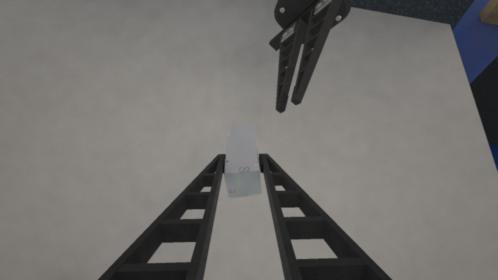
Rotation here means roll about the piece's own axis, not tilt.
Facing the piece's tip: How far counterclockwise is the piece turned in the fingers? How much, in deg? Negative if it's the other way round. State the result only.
-6

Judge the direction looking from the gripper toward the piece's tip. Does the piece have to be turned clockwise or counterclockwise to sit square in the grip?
Clockwise
